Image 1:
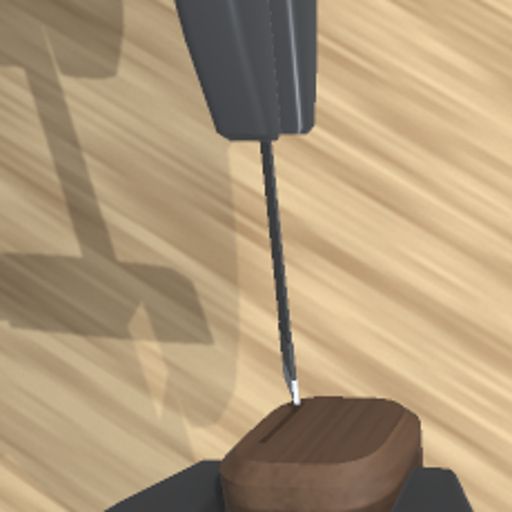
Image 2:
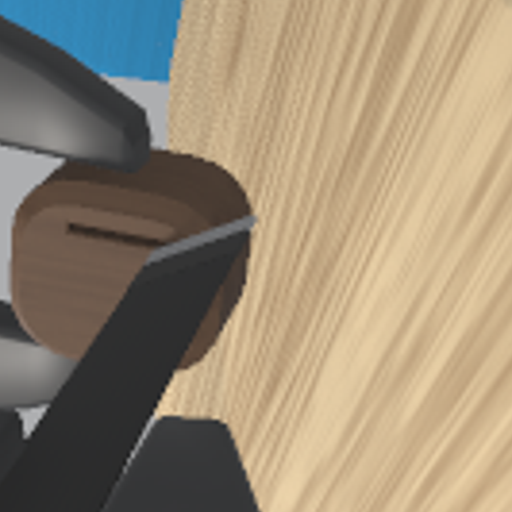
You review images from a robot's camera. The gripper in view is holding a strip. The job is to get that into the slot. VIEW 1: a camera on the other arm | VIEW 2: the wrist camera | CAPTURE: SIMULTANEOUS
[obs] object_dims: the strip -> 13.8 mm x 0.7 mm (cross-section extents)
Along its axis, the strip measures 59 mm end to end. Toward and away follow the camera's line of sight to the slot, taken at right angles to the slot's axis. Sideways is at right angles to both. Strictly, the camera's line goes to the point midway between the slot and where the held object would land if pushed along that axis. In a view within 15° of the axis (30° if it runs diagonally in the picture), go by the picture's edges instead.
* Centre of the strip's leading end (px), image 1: [291, 389]
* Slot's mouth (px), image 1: [282, 420]
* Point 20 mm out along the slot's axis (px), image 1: [266, 296]
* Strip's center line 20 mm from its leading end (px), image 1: [279, 272]
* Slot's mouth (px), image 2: [125, 239]
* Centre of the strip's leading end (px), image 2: [205, 234]
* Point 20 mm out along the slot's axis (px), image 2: [58, 317]
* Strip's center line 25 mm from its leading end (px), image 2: [141, 339]
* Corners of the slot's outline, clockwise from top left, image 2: [68, 224], [183, 245], [182, 253], [68, 232]
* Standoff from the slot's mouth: 0.08 cm
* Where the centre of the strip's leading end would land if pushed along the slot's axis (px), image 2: [207, 232]
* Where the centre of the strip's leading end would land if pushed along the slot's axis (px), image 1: [291, 394]

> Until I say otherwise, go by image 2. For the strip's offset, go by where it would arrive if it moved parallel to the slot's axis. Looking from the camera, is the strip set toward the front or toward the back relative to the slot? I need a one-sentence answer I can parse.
It is set toward the front.

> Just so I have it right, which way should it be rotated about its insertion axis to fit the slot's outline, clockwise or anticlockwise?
Clockwise

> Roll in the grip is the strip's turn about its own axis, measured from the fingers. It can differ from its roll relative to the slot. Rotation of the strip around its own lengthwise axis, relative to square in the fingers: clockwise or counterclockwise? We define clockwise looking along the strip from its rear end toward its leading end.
Counterclockwise
